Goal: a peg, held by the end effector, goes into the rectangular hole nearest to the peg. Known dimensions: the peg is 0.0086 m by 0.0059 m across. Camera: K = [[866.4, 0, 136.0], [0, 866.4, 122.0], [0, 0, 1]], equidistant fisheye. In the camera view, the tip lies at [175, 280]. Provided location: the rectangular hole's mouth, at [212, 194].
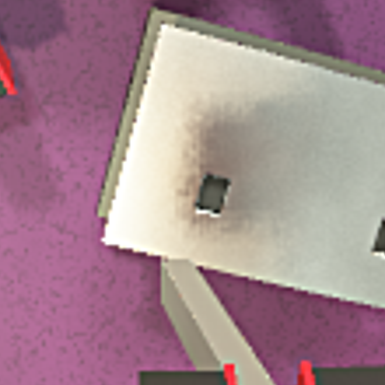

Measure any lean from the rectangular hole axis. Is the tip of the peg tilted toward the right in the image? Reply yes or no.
no
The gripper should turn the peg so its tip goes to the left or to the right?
So the tip goes to the right.
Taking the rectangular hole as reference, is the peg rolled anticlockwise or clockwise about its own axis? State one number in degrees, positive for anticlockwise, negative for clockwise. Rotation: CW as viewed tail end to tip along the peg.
15
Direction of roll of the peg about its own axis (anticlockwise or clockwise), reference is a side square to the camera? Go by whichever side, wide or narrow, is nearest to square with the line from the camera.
Clockwise
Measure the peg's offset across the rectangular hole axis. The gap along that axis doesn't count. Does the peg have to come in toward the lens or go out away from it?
in
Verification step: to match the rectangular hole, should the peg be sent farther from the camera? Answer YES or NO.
NO
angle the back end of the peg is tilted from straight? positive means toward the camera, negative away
-5°
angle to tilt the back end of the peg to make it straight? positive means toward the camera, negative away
+5°
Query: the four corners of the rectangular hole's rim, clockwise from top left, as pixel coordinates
[205, 174], [230, 180], [219, 214], [195, 208]
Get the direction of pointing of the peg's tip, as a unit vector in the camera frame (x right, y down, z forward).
[-0.18, -0.22, 0.96]
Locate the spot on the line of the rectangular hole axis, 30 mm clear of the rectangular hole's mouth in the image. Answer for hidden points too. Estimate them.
[226, 231]
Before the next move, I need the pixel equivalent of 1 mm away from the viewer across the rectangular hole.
4.0
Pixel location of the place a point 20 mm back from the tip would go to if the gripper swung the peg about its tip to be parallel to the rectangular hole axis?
[182, 321]
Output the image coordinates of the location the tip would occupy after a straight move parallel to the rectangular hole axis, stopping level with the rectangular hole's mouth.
[165, 215]
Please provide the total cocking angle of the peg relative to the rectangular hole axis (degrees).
10
